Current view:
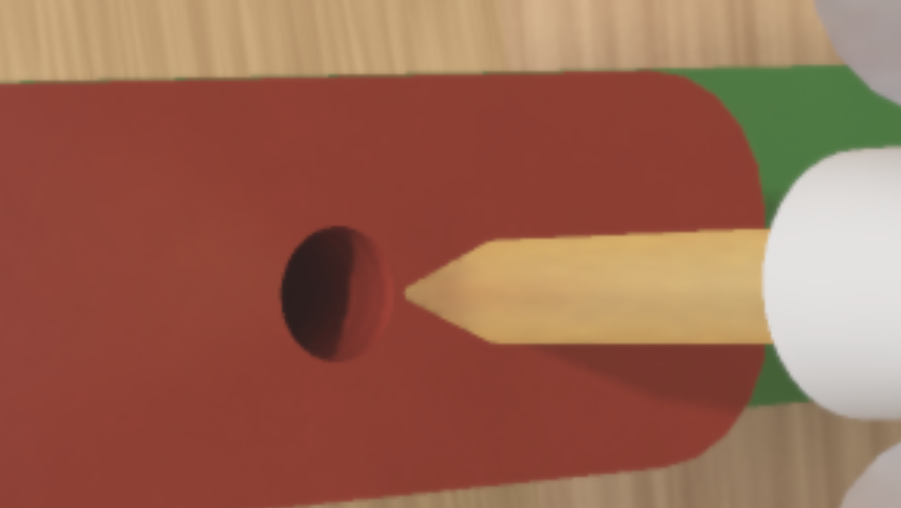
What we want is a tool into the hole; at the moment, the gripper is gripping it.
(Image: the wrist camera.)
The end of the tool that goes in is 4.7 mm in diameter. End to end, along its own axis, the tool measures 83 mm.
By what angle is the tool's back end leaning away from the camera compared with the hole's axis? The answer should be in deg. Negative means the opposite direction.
0.3

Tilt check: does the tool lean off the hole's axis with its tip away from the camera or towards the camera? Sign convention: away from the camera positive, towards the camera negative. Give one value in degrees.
-0.3

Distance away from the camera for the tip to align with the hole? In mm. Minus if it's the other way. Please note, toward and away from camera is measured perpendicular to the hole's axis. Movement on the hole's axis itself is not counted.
-1.4

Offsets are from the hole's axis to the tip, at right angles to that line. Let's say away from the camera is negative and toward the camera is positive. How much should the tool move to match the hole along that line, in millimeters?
+1.4 mm

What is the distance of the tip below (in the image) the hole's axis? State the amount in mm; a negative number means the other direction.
-0.2

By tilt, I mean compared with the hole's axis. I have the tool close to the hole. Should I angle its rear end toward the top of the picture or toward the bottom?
Bottom

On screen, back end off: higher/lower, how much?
Higher, 2.1°

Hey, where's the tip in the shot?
(410, 293)

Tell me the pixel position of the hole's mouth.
(337, 294)

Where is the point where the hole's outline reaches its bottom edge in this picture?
(335, 362)

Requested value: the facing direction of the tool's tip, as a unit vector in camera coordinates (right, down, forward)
[-0.53, 0.05, 0.85]

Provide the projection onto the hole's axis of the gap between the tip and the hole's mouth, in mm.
4.2

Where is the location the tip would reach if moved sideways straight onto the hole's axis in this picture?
(386, 296)

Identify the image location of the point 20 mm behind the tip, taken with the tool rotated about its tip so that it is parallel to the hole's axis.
(680, 305)

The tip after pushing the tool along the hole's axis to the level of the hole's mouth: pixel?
(361, 291)
